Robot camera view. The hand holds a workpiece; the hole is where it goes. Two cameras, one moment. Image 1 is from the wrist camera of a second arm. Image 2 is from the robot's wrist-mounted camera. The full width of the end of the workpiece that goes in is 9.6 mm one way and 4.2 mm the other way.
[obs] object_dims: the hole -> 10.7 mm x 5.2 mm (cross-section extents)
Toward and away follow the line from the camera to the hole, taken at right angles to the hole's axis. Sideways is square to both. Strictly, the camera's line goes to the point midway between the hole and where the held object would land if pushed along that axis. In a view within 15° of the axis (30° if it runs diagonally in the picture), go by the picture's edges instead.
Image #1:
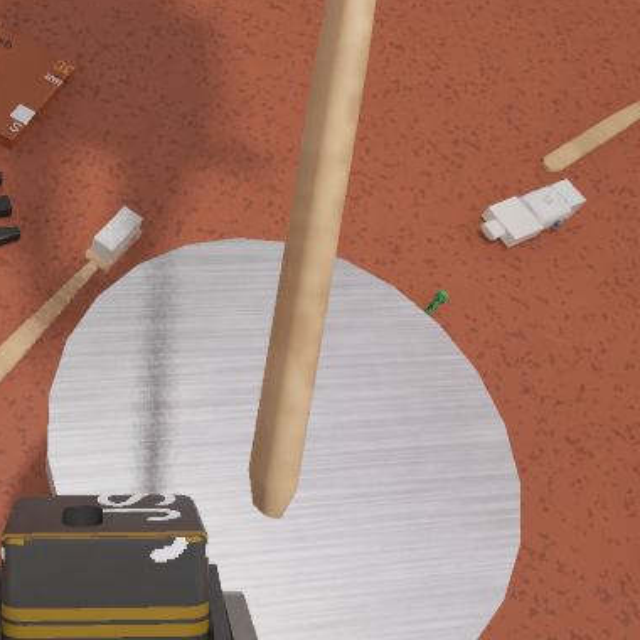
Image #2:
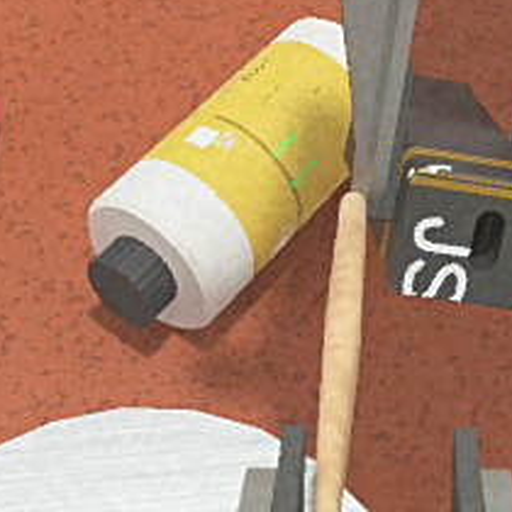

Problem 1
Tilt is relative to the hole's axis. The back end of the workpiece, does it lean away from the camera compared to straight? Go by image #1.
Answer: No
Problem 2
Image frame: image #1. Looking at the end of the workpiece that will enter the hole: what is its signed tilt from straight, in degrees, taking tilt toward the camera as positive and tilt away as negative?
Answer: -4°
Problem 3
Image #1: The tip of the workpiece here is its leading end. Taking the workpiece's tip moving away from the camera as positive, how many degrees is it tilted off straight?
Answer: 4°
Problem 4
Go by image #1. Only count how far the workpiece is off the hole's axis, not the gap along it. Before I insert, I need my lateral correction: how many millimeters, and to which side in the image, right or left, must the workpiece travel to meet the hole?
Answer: 23 mm, left
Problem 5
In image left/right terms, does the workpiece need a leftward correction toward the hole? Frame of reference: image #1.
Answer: Yes
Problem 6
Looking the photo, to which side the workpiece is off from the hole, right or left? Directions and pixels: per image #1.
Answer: Right
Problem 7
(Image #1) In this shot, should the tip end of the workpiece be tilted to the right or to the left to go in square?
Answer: It should be tilted to the right.
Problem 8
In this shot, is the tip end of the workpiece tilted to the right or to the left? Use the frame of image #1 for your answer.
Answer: It's tilted to the left.
